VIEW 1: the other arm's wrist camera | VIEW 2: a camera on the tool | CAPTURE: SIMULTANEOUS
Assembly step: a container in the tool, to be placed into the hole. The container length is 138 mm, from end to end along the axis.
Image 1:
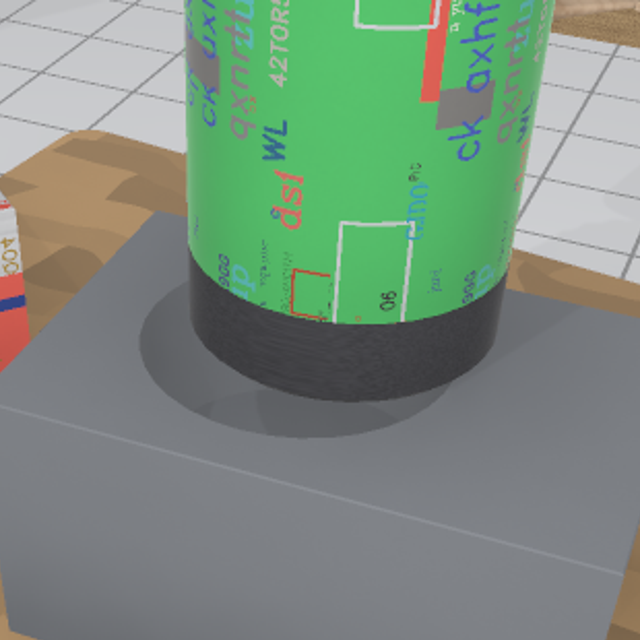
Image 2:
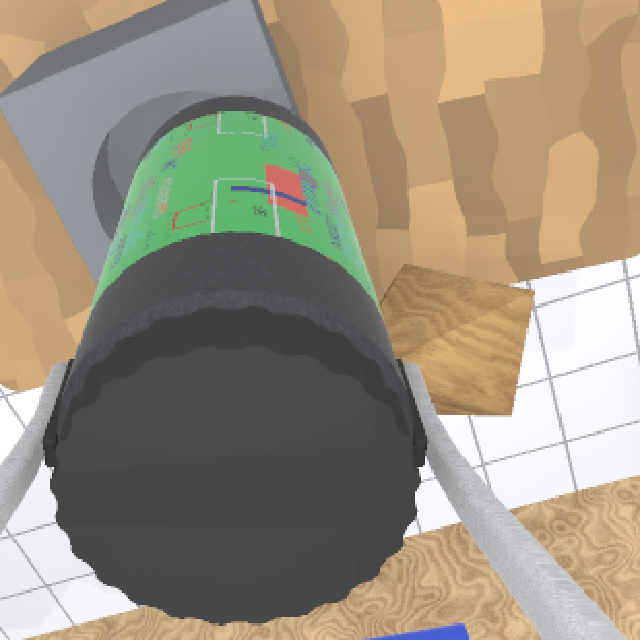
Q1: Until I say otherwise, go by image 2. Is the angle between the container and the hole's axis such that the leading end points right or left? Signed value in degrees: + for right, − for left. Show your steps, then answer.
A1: Leading end at [235, 194]
50 mm back along its center line: [235, 263]
If it were straight, that would be at [235, 263]
The difference has a component of 0.0 px right
At about 3.75 px/mm, that's 0.0 / 3.75 = 0.0 mm
Its tail end leans asin(0.0 / 50) = 0° that way
=> 0
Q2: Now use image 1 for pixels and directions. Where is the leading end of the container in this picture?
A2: [343, 317]
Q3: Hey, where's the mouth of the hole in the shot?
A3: [300, 340]
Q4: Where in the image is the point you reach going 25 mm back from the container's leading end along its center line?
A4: [351, 208]
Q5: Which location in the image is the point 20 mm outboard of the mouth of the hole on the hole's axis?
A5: [304, 253]
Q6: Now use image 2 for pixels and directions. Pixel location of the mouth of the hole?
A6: [194, 193]
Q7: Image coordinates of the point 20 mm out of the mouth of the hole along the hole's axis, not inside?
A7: [191, 217]
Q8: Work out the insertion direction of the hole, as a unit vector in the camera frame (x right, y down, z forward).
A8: [0.00, -0.47, 0.88]
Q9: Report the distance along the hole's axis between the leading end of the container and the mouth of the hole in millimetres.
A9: 0.1 mm
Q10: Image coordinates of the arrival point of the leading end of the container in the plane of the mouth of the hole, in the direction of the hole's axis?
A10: [235, 194]
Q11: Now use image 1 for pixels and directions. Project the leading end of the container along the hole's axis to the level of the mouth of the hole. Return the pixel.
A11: [342, 317]
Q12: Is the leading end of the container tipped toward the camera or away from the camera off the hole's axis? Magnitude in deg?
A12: 0 degrees
